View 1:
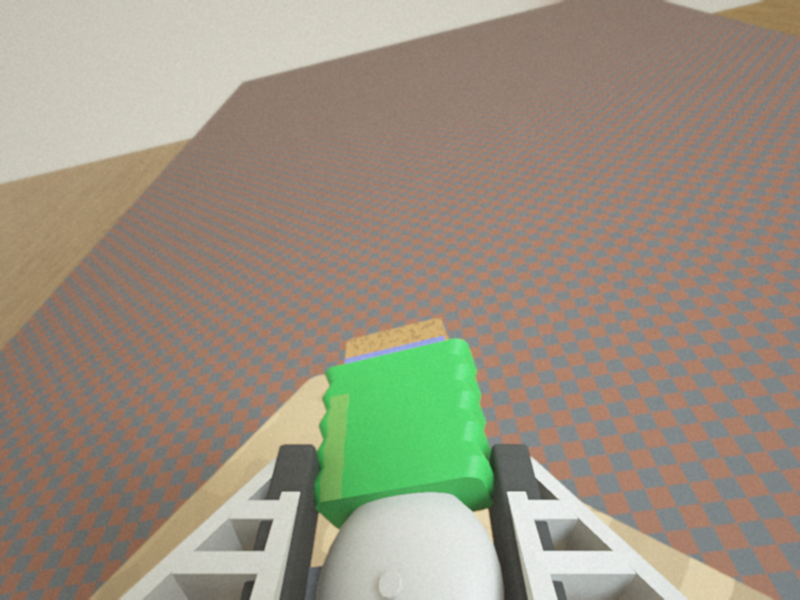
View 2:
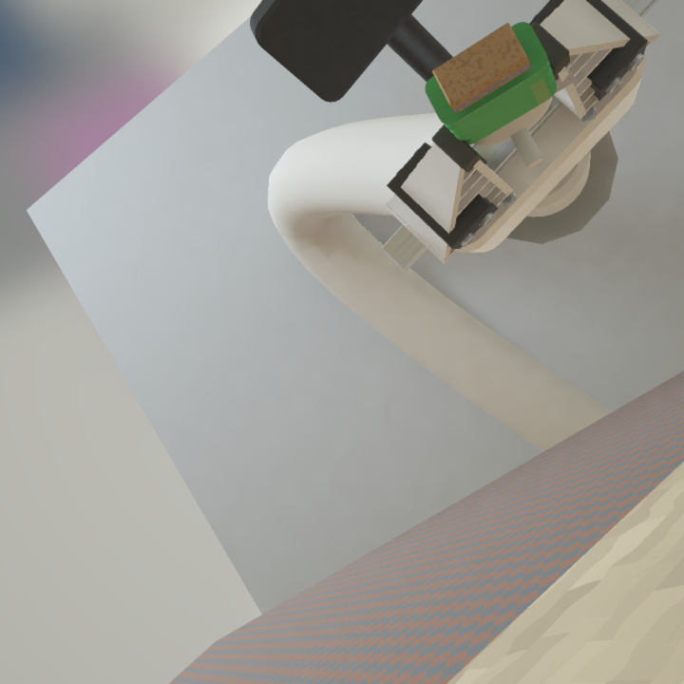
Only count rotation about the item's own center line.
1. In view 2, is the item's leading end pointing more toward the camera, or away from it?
Toward

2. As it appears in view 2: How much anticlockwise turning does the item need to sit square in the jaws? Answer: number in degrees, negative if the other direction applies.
+18

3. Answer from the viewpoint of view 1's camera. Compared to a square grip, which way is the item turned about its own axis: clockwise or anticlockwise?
Anticlockwise

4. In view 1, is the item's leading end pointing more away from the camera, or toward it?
Away

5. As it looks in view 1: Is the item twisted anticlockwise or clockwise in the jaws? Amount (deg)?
18 degrees anticlockwise
